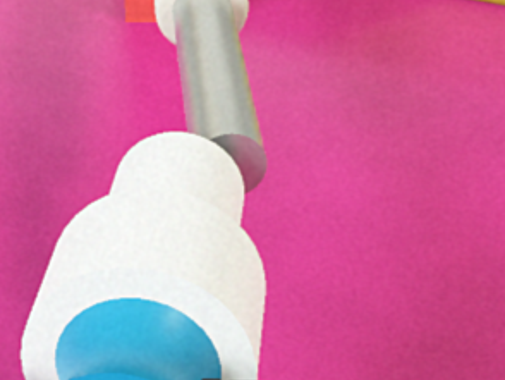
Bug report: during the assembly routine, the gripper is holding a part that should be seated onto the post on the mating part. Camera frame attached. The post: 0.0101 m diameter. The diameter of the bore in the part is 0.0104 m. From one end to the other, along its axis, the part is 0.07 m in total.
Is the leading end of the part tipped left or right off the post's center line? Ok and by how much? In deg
9° right

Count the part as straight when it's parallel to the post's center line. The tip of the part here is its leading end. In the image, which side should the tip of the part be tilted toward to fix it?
Left

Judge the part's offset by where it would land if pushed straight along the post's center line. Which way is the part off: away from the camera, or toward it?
away

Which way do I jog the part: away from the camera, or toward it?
toward

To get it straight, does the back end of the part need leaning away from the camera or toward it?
Away from the camera

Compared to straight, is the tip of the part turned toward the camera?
No
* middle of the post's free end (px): x=229, y=166
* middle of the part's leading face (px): x=179, y=189
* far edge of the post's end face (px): x=233, y=197
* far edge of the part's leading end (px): x=186, y=245
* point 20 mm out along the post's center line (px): x=244, y=250
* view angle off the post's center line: 32°
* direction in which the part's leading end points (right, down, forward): [0.17, -0.49, 0.85]
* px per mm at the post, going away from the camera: 6.3
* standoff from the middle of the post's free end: 3 mm
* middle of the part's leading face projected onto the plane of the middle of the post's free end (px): x=177, y=178
